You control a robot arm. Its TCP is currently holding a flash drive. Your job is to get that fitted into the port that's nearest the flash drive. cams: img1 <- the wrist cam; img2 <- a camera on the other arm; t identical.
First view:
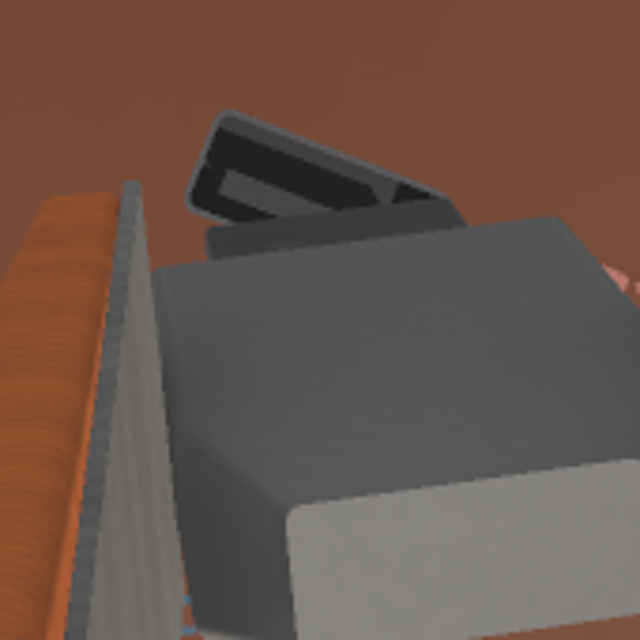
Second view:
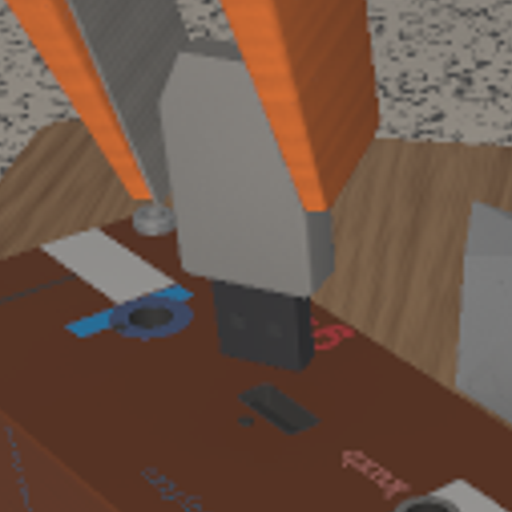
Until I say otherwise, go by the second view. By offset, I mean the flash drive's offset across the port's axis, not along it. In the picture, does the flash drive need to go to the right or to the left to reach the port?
It needs to go to the right.

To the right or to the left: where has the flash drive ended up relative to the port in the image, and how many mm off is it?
To the left, 0.6 mm

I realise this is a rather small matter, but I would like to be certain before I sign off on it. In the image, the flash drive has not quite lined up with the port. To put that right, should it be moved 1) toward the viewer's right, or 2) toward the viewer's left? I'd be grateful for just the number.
1

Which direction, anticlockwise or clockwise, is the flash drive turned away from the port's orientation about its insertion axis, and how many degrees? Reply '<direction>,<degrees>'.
anticlockwise,28

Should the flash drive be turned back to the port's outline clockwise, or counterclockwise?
clockwise
